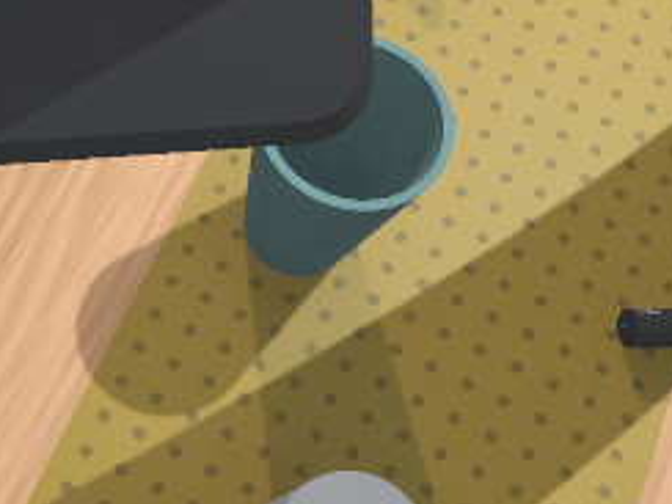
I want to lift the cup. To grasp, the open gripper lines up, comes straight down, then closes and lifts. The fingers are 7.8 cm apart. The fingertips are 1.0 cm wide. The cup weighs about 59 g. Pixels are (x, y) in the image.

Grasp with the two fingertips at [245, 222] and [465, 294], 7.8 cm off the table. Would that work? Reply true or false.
false
